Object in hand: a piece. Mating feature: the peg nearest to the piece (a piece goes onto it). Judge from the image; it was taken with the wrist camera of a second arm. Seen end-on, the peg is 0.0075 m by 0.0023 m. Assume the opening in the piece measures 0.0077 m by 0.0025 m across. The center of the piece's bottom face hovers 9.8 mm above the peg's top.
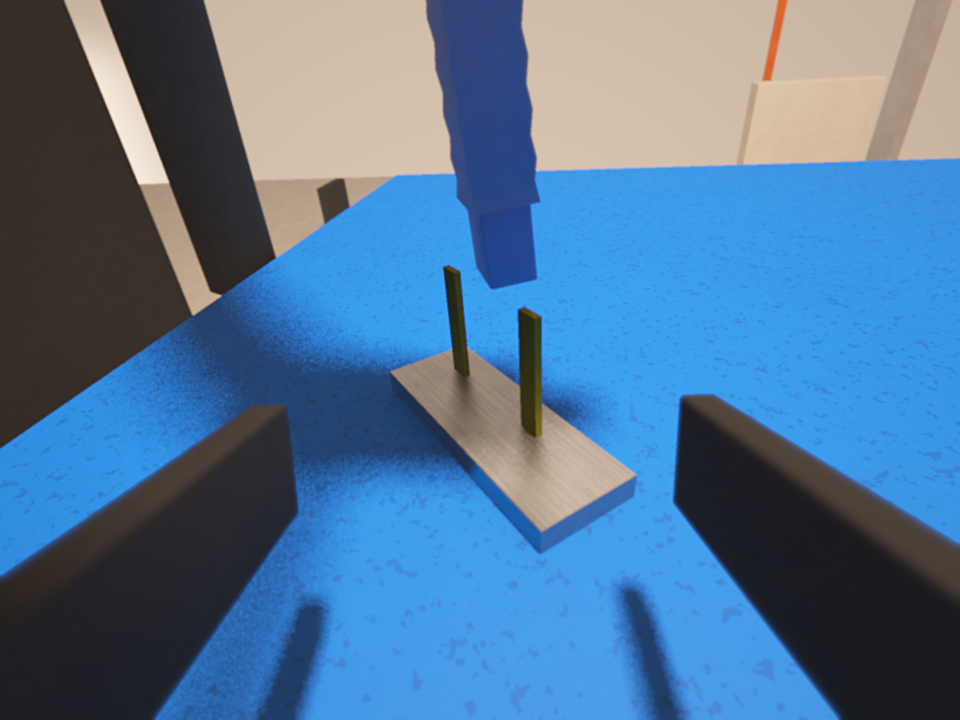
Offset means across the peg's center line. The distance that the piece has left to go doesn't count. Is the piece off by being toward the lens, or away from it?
Away from the lens, 3.3 mm.
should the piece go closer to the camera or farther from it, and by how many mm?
closer to the camera, 3.3 mm
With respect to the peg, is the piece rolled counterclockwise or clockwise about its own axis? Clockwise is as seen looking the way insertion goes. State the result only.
Clockwise
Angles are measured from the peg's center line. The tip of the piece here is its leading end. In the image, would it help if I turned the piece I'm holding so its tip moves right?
No
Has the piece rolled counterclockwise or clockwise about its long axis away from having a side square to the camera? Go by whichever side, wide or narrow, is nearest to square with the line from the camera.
Counterclockwise
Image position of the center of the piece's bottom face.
(505, 273)
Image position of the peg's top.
(529, 312)
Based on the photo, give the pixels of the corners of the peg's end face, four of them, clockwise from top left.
(517, 308), (524, 306), (541, 316), (534, 318)
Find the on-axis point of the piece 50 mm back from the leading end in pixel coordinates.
(476, 45)
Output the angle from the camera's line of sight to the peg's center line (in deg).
63.8°
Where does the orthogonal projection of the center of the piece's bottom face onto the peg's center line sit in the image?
(528, 277)
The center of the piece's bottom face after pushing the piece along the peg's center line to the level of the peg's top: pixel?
(507, 307)
